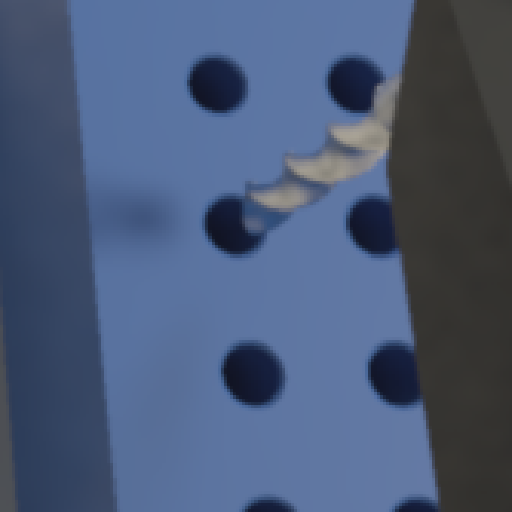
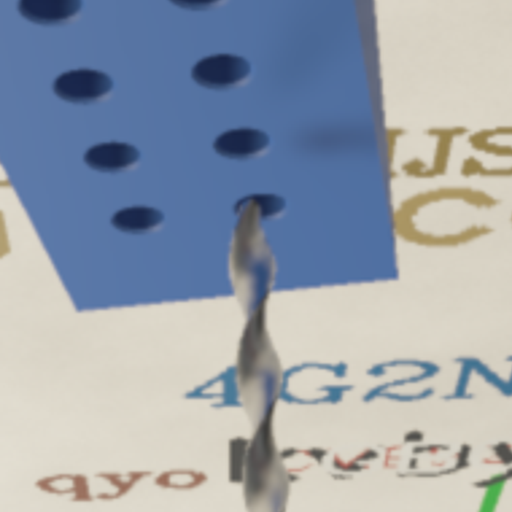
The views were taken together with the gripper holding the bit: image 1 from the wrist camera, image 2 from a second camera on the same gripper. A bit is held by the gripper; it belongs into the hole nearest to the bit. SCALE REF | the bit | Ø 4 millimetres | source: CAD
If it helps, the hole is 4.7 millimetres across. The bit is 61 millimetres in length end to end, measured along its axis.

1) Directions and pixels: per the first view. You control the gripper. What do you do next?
It's lined up and straight, so slide it straight in.
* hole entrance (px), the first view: (233, 225)
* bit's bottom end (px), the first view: (254, 209)
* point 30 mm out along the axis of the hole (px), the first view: (354, 145)
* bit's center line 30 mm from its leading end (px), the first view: (383, 121)
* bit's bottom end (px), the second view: (249, 211)
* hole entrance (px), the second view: (243, 144)
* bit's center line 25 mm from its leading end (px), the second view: (265, 479)
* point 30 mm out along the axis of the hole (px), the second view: (263, 462)
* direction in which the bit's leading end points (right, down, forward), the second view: [-0.08, -0.95, 0.29]
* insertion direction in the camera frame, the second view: [-0.08, -0.95, 0.29]
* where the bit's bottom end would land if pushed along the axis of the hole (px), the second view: (245, 144)
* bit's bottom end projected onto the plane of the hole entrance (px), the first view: (231, 224)
